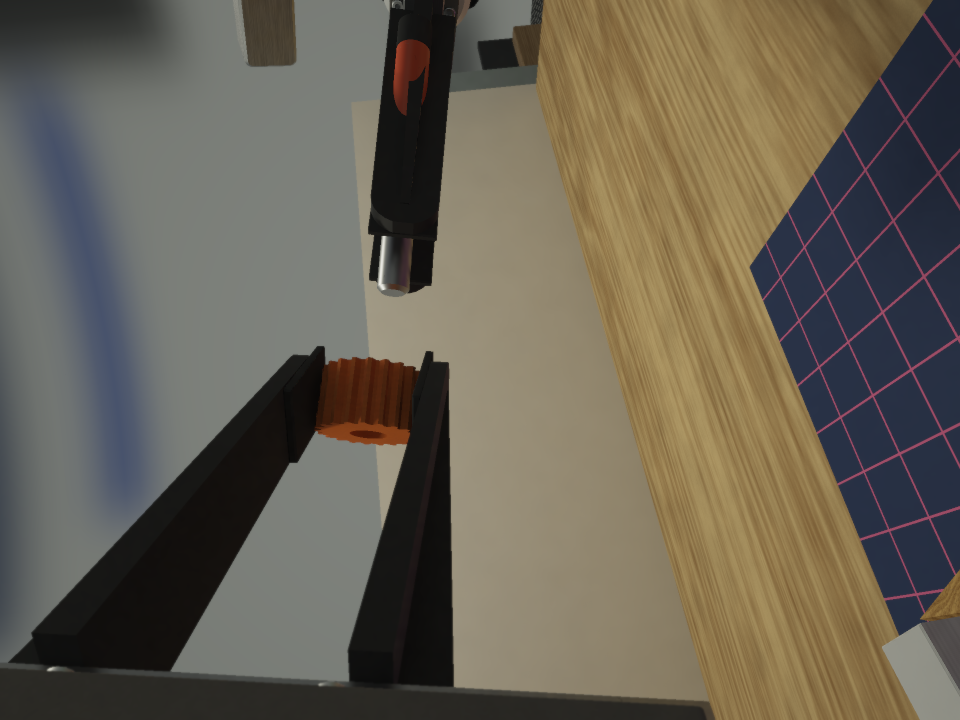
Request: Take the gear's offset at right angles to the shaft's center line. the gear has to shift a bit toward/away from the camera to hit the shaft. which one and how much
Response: away, 12.7 mm
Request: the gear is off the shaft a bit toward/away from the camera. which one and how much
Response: toward, 12.7 mm
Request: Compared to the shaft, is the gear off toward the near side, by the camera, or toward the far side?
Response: Toward the near side, 12.7 mm.
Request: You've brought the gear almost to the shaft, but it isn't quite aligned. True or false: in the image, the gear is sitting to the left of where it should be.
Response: True
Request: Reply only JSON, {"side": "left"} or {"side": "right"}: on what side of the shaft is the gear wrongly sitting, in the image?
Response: {"side": "left"}
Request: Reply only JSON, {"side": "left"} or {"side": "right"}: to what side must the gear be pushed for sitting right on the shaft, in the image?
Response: {"side": "right"}
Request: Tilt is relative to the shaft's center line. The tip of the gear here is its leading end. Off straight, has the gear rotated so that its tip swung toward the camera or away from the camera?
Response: Away from the camera
